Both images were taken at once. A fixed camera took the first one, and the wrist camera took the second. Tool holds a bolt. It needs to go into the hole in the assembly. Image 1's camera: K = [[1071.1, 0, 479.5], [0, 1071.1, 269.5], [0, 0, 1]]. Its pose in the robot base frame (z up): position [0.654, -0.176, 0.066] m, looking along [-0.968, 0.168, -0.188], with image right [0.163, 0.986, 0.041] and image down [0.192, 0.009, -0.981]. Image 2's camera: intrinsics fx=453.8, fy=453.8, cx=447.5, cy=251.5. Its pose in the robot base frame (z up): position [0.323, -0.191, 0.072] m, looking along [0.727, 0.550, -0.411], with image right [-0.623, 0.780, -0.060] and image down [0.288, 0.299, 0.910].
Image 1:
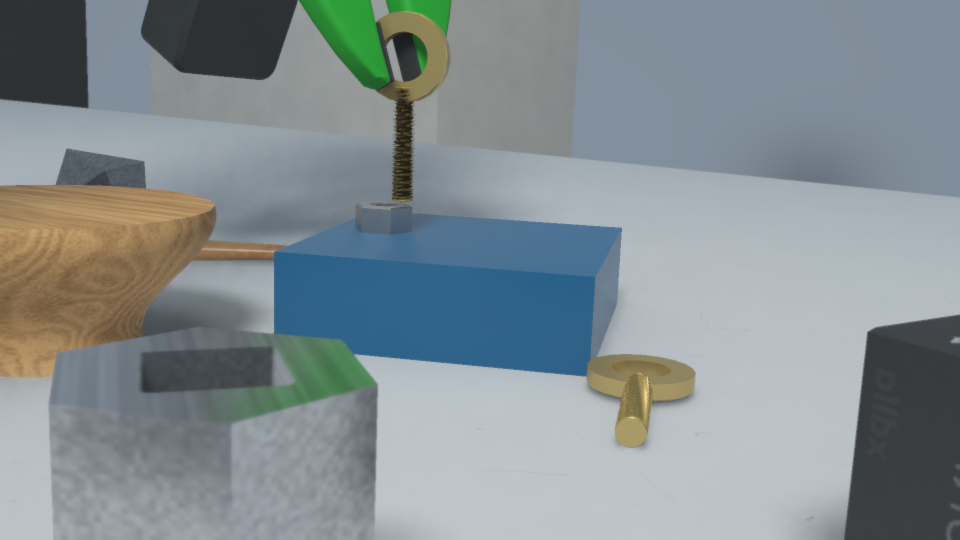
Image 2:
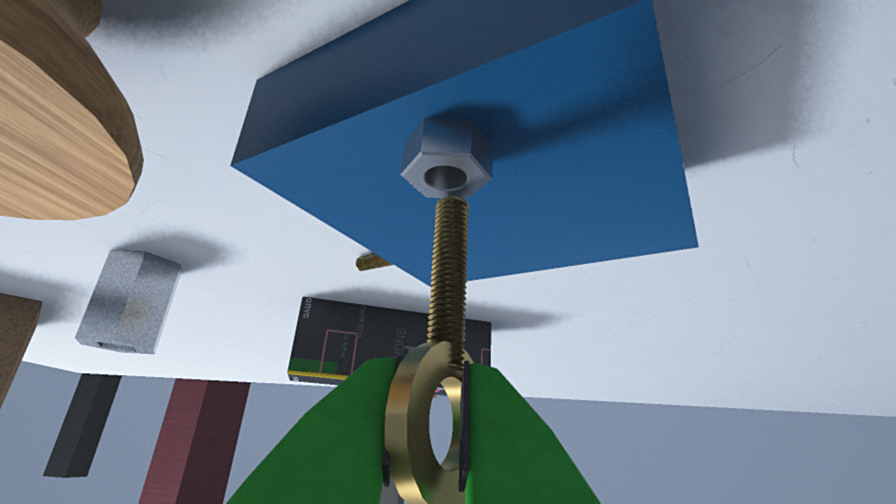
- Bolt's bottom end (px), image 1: (402, 200)
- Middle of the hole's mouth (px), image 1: (383, 204)
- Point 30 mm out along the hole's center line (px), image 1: (386, 88)
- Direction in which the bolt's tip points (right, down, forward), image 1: [-0.04, 0.99, 0.17]
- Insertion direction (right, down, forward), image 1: [-0.04, 0.98, 0.19]
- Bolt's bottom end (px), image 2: (452, 204)
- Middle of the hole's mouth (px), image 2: (446, 178)
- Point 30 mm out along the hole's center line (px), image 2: (433, 358)
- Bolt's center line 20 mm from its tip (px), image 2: (447, 312)
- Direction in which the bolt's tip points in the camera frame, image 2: [0.05, -0.90, 0.43]
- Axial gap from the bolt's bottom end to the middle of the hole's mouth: 2 mm
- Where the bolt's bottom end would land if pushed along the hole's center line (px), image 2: (453, 196)
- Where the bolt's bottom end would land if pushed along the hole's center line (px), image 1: (402, 206)
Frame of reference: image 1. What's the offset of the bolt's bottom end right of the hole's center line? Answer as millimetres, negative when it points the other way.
5
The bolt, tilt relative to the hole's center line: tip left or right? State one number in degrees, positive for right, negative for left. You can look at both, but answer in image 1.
0
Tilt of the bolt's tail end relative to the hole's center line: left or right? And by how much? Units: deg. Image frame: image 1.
0 deg
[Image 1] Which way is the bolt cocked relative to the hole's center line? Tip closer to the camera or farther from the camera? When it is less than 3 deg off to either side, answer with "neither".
neither
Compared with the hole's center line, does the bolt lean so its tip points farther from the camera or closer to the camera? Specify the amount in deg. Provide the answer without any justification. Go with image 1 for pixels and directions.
1 deg closer
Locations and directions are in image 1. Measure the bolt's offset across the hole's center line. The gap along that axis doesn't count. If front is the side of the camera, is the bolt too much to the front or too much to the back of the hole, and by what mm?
Too much to the front, 3 mm.
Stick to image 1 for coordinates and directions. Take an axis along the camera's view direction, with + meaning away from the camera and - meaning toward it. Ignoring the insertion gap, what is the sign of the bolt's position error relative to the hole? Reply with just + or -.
-
